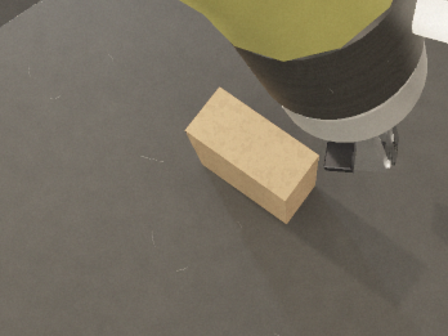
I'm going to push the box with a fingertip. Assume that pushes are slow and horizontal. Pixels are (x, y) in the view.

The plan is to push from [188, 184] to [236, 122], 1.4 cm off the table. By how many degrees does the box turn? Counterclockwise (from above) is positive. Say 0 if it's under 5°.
-50
